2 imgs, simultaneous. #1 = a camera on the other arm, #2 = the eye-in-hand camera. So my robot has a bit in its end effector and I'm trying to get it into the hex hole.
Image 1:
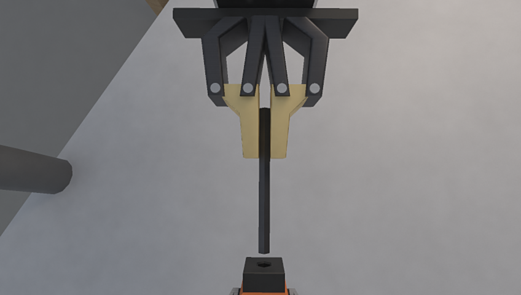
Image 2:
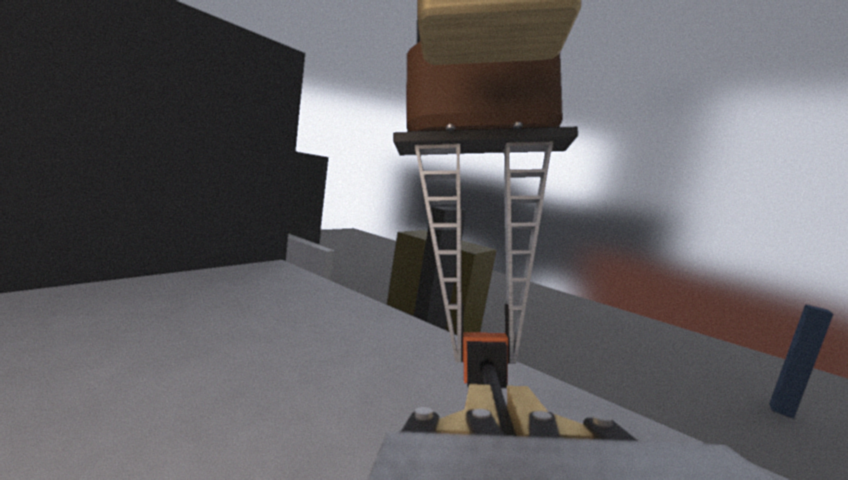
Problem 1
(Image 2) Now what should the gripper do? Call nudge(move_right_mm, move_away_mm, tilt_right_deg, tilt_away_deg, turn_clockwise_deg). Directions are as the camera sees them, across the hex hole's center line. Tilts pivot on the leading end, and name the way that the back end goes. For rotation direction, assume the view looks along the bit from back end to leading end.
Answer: nudge(0.0, 0.0, 0, 0, 0)
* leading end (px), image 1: (264, 252)
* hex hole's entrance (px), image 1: (263, 264)
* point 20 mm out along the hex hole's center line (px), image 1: (264, 222)
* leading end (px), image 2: (488, 370)
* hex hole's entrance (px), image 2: (487, 366)
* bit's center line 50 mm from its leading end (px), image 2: (500, 416)
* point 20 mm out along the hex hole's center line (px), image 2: (490, 380)
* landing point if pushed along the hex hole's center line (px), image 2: (487, 366)
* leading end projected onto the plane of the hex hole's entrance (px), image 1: (263, 264)
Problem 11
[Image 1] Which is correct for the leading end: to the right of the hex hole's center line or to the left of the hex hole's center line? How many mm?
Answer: 0 mm
